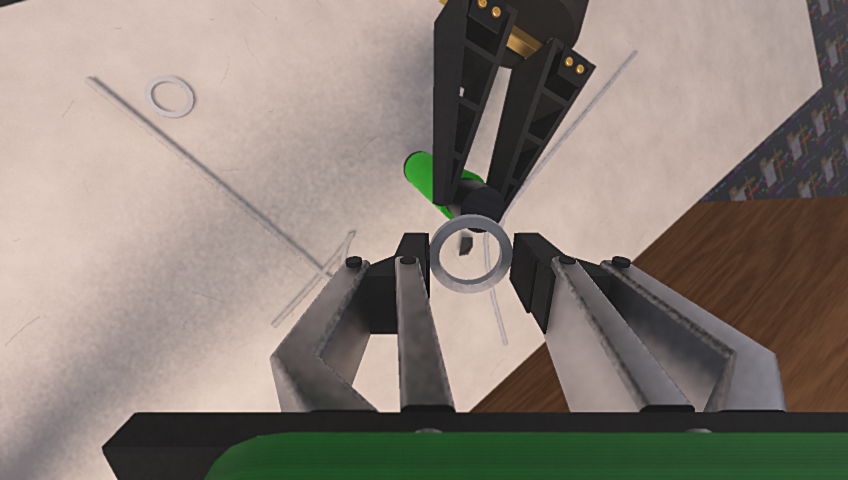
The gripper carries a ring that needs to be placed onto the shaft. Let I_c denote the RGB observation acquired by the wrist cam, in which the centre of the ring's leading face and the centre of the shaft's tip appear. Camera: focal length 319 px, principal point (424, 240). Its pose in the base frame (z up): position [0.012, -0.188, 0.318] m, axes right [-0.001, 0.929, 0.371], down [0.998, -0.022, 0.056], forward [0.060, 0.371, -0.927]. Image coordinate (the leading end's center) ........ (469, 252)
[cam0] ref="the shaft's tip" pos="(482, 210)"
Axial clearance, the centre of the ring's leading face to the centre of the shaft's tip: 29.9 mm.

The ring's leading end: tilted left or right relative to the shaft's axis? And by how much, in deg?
14° right

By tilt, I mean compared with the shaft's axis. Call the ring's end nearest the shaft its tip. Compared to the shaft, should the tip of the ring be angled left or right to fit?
Left.

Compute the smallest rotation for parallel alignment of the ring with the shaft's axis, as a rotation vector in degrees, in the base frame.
[-13, -2, 4]

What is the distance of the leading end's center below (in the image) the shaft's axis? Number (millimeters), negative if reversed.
+7.5

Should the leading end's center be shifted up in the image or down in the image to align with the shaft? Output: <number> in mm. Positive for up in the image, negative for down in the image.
+7.5

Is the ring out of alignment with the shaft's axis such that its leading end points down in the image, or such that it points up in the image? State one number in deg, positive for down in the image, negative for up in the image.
0

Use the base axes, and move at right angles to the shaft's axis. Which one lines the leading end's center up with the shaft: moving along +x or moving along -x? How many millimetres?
8.5 mm -x

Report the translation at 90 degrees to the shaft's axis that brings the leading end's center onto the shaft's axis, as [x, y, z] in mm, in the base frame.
[-8.5, 17.2, 4.9]
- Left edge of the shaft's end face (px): (460, 212)
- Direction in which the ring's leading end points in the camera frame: [0.00, -0.37, 0.93]
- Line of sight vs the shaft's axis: 29°
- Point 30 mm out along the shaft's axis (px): (513, 231)
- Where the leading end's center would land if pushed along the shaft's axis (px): (445, 228)
